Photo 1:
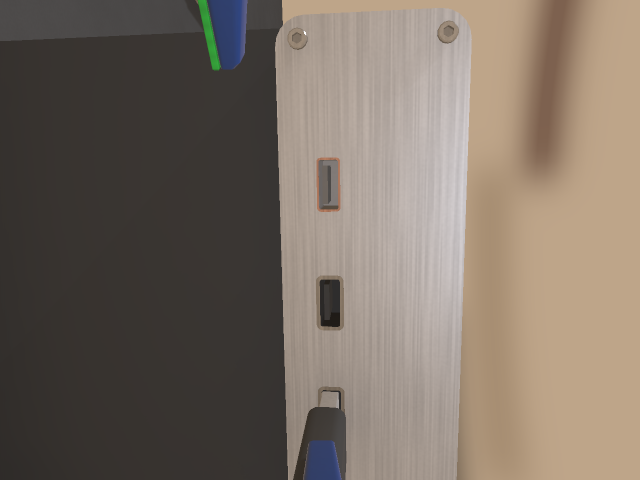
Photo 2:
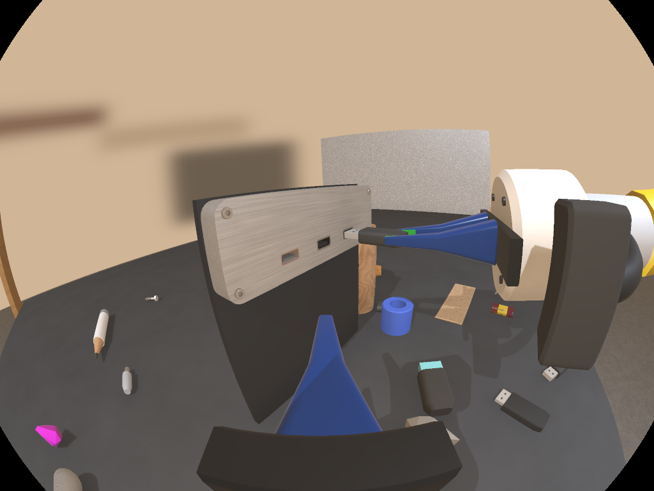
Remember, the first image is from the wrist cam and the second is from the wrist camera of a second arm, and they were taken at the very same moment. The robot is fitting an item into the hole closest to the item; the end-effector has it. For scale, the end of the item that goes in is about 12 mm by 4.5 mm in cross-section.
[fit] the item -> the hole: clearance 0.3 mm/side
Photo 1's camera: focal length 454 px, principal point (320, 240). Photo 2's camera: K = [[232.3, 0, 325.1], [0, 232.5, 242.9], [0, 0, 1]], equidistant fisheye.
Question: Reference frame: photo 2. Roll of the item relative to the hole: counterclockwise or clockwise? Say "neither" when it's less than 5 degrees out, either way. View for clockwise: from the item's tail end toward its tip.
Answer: neither
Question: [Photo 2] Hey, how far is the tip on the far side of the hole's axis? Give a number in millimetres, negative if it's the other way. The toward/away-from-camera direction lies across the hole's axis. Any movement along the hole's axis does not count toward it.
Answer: -0.1
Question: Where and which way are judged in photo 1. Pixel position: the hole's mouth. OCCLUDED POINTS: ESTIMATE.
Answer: (331, 412)
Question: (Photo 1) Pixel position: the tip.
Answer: (330, 412)
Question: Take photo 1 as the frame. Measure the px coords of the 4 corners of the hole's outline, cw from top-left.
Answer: (321, 390), (340, 390), (341, 434), (322, 433)
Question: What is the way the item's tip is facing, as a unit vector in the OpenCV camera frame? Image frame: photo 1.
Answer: [0.09, -0.16, 0.98]
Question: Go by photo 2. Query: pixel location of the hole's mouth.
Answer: (348, 232)
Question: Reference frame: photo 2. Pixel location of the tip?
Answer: (348, 233)
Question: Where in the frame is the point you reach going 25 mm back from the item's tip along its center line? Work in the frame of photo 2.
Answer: (380, 236)
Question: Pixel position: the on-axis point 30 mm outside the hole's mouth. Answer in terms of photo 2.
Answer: (387, 237)
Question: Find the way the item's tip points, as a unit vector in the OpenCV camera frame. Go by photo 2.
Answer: [-0.82, -0.11, 0.56]
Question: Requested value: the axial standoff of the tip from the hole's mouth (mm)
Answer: 0.1 mm
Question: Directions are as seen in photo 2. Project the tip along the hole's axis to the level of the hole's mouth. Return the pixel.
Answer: (348, 233)
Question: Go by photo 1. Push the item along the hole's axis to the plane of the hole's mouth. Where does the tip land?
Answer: (330, 411)
